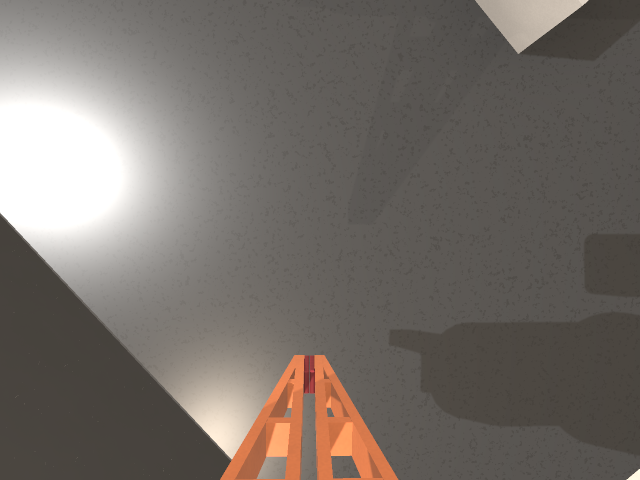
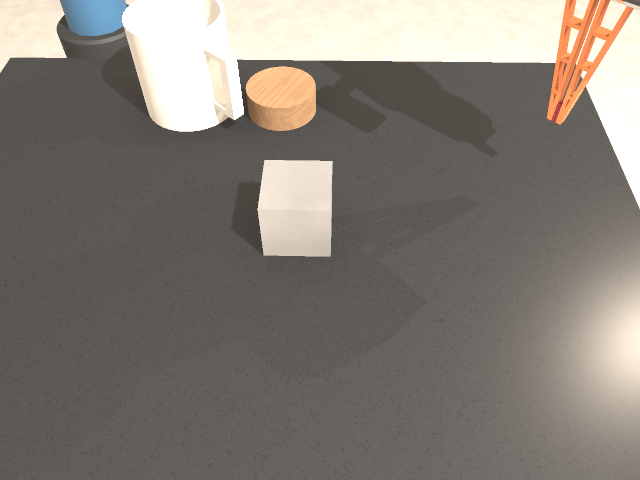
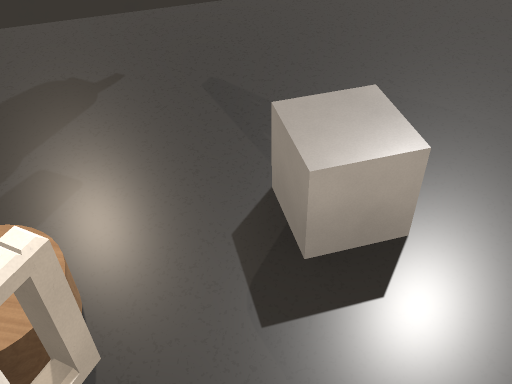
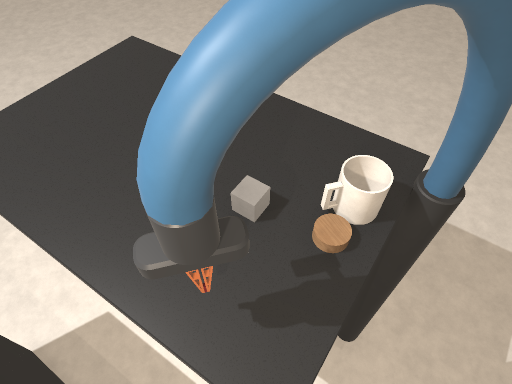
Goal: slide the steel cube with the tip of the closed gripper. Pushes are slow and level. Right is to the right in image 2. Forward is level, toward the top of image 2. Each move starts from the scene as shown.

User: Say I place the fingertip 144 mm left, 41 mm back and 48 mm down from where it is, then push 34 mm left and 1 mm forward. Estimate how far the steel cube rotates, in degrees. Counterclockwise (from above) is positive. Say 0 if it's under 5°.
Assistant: 18

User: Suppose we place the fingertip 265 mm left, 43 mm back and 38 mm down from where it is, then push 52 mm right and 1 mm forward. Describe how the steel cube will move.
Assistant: It slides, and turns clockwise by about 10° (seen from above).

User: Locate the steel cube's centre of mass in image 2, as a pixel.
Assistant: (297, 208)

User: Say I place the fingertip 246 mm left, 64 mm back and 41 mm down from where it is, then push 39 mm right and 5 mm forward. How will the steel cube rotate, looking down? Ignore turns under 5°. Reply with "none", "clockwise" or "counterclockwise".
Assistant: counterclockwise

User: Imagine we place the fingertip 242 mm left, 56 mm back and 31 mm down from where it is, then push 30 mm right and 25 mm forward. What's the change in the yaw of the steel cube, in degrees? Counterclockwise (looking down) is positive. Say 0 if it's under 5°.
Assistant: -27

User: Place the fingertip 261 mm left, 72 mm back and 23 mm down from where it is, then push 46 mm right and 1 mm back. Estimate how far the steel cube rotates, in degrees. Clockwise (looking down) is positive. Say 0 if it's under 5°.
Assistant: -16

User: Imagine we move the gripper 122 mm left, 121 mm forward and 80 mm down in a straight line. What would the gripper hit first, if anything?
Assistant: The table

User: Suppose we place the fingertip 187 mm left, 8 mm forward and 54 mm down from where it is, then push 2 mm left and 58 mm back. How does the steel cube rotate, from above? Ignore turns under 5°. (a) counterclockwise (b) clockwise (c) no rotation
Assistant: b

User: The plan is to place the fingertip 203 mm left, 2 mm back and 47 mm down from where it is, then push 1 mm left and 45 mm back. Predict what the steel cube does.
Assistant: It slides, and turns counterclockwise by about 15° (seen from above).

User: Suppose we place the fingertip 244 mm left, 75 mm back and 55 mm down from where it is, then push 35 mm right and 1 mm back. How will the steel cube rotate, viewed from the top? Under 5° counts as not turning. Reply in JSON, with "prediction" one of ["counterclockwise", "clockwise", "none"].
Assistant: {"prediction": "counterclockwise"}

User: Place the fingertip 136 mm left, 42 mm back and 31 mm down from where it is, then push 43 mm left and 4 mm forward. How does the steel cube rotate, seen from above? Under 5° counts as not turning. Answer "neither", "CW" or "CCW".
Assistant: CCW

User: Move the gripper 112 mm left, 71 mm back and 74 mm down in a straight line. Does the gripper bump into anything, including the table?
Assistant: Yes.
